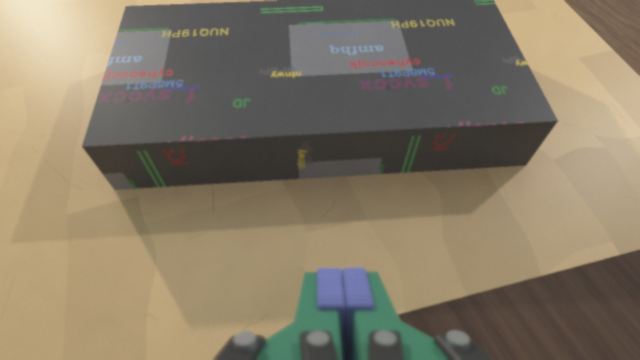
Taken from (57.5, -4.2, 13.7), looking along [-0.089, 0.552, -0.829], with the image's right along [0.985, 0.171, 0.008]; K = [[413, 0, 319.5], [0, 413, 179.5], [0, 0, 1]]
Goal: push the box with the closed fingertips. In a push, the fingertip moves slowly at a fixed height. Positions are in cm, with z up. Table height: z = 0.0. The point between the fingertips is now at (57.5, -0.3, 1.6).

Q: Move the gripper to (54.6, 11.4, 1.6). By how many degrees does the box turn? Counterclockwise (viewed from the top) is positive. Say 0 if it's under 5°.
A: 0
